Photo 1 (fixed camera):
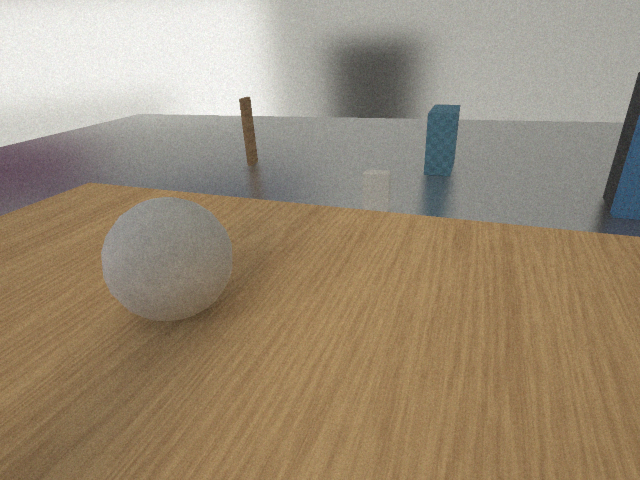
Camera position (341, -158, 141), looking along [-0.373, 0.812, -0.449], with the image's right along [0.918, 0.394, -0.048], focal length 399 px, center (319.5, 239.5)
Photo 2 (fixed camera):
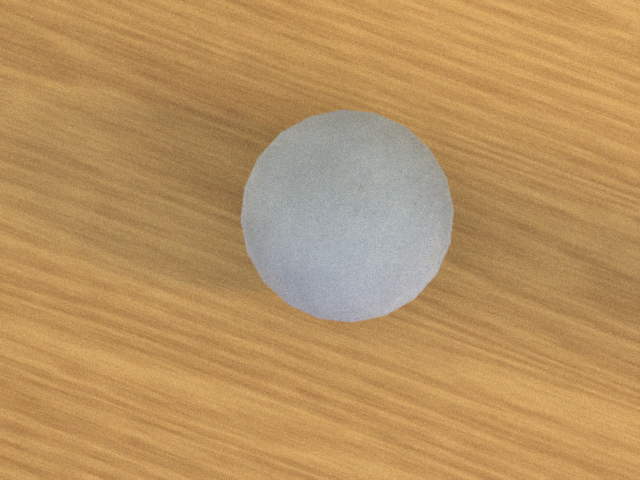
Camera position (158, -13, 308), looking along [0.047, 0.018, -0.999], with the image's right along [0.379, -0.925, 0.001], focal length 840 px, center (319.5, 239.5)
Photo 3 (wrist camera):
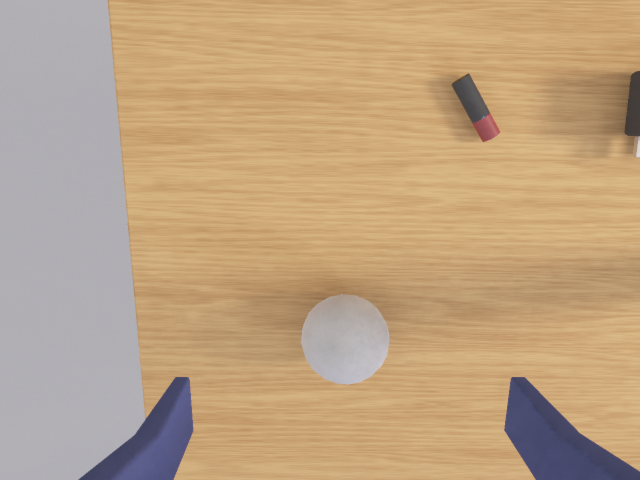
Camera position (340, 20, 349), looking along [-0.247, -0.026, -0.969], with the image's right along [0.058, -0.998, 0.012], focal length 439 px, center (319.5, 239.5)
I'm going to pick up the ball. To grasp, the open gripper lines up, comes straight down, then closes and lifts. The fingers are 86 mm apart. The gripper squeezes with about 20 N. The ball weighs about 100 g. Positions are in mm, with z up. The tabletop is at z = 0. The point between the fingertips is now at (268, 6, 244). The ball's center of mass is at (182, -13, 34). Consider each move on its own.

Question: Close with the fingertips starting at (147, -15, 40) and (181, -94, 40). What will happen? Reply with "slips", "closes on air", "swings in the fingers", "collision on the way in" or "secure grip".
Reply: collision on the way in

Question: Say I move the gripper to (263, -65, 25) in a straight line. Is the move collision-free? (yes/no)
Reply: yes

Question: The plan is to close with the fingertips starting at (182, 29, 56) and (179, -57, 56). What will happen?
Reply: It slips out of the fingers as they lift.

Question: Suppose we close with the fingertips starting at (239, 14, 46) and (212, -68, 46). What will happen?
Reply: The fingers miss it, and close on air.

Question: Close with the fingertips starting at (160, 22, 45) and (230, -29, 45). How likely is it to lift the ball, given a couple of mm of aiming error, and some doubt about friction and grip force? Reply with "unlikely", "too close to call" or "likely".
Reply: too close to call

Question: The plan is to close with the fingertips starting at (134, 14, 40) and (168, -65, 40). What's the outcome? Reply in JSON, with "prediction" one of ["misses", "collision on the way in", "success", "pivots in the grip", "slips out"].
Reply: {"prediction": "slips out"}

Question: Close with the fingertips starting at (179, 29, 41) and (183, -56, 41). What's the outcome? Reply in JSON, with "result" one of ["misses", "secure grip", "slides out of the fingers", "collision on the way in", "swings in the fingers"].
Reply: {"result": "secure grip"}
